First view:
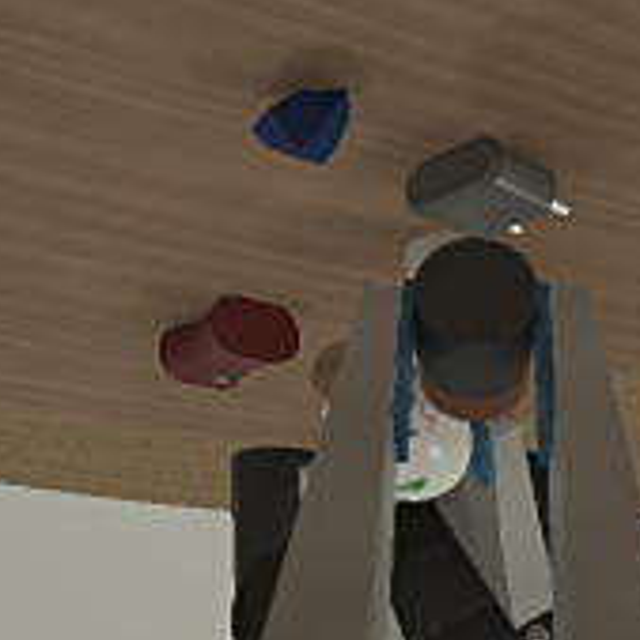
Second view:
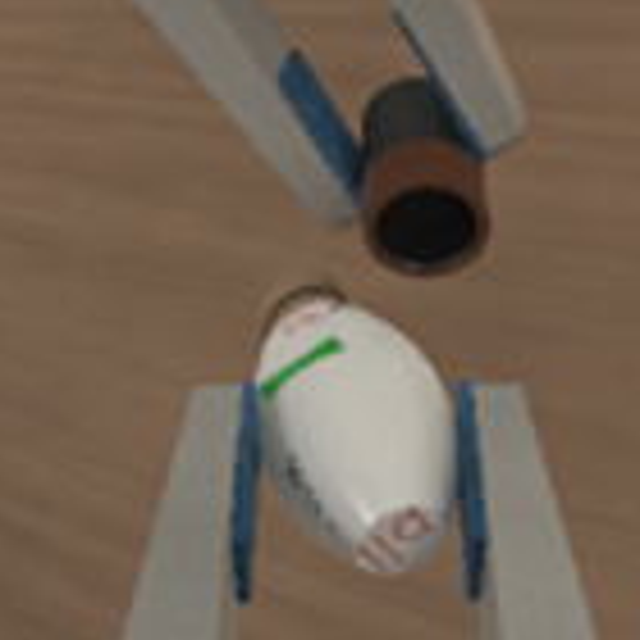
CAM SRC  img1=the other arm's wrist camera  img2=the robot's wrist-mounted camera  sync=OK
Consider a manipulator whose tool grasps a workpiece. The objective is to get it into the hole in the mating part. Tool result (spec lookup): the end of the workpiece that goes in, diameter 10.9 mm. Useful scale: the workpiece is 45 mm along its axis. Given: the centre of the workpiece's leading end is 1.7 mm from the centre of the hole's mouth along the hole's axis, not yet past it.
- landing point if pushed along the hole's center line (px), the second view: (300, 293)
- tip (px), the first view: (343, 370)
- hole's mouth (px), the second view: (426, 229)
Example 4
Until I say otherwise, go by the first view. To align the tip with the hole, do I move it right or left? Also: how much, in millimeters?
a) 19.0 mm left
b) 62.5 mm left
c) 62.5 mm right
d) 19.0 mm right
d
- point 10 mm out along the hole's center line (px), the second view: (430, 280)
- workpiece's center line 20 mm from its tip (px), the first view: (388, 418)
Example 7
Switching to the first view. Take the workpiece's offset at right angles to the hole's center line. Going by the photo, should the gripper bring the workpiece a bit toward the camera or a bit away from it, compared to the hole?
A bit toward the camera, 3.1 mm.
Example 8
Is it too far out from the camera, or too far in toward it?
Too far out from the camera, 3.1 mm.
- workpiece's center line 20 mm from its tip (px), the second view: (340, 397)
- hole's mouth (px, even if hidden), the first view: (474, 373)
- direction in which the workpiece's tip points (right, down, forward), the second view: [-0.26, -0.47, 0.84]
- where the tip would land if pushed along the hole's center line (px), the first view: (342, 365)
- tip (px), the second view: (300, 302)
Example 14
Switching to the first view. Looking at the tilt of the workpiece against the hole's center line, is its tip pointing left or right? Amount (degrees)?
16° left
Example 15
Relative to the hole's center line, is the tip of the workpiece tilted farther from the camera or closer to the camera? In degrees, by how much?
1° closer
